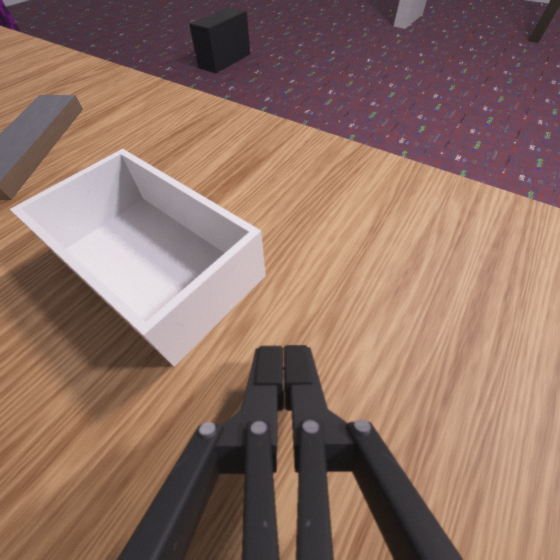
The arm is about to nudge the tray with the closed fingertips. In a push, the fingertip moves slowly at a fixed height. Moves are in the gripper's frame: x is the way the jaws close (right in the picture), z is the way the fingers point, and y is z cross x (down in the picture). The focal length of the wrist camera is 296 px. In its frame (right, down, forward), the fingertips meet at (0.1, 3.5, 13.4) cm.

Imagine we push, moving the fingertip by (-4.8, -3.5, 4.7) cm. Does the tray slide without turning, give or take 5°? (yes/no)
no

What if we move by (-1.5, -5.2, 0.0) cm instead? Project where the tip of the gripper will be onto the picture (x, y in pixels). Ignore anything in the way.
(241, 245)
